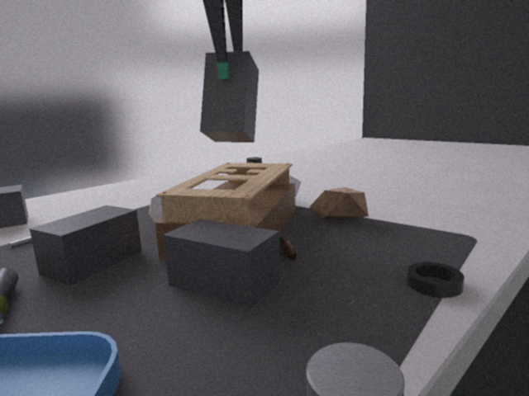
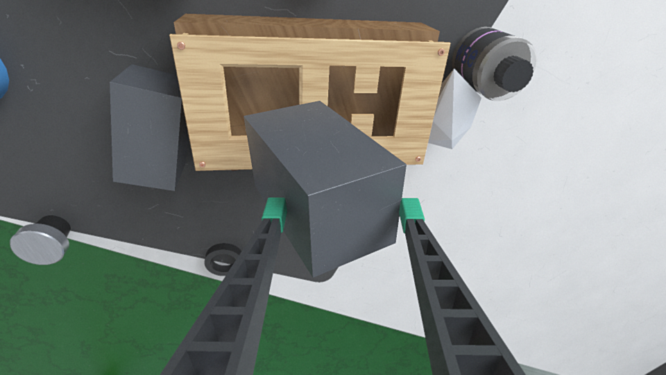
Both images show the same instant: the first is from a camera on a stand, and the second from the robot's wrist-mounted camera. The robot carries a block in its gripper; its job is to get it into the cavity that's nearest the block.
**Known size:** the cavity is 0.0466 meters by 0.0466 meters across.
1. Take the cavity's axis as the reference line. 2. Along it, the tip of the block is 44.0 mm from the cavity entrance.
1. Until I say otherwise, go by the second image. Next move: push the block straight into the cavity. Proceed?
No. Swing the block's tail end 20° to the left, pivoting on its leading end. Roll it 4° clockwise, as seen from its tail end. Move the block 13.1 mm to the left and 7.0 mm nearer to the camera. Then guide it straight in.
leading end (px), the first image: (228, 137)
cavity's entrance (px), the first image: (219, 183)
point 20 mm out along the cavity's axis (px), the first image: (218, 163)
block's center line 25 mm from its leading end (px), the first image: (230, 112)
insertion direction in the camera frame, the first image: [0.04, 0.97, 0.25]
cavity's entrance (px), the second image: (263, 104)
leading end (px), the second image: (286, 144)
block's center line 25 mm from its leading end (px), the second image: (304, 164)
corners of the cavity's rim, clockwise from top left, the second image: (222, 67), (299, 68), (299, 136), (231, 137)
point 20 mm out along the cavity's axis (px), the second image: (263, 115)
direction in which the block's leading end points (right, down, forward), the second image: [-0.48, -0.51, 0.71]
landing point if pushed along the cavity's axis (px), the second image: (284, 114)
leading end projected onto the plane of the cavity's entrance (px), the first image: (230, 180)
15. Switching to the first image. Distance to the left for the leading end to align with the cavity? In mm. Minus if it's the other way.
11.7
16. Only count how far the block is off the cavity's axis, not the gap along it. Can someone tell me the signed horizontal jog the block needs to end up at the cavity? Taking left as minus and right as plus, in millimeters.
-11.7 mm
